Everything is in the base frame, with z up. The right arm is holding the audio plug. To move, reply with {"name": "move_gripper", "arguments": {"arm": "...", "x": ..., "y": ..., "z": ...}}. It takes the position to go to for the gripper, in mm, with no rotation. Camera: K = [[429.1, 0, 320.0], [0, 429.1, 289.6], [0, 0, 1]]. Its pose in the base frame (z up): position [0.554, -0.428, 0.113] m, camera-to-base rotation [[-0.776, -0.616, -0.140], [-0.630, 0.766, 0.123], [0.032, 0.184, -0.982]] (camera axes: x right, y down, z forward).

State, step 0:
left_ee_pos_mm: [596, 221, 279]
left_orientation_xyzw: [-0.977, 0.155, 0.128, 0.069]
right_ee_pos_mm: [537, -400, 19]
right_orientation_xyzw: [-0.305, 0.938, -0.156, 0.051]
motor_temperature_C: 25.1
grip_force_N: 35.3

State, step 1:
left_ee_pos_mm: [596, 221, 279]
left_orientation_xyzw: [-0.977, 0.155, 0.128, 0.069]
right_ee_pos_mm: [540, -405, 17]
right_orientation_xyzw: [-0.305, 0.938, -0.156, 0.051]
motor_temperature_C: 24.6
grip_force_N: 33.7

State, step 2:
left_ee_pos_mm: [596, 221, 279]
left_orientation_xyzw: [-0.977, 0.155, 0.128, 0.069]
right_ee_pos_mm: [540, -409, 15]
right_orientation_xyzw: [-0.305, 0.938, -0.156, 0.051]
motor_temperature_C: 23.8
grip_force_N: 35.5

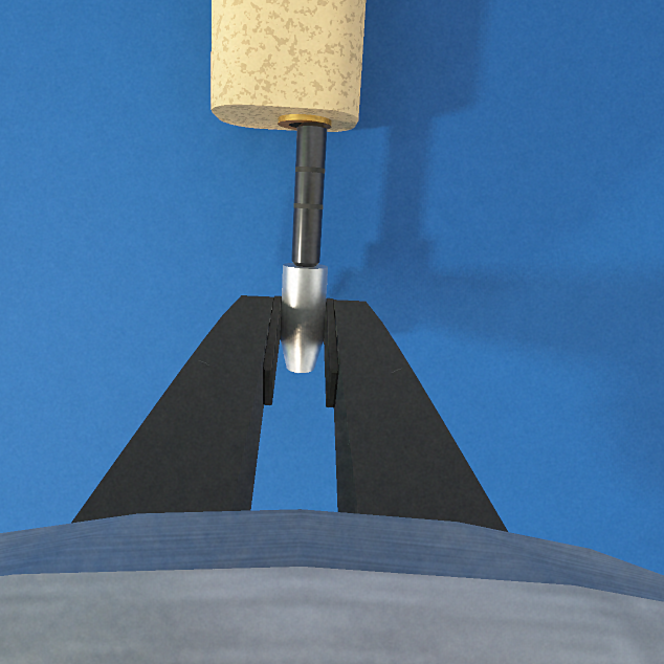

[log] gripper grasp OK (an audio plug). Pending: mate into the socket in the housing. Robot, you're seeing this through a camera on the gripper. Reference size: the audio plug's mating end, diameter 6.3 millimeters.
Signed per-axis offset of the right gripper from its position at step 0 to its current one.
[3, -9, -4]

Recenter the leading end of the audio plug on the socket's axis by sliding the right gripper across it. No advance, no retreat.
{"name": "move_gripper", "arguments": {"arm": "right", "x": 541, "y": -408, "z": 12}}

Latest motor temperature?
23.8 C
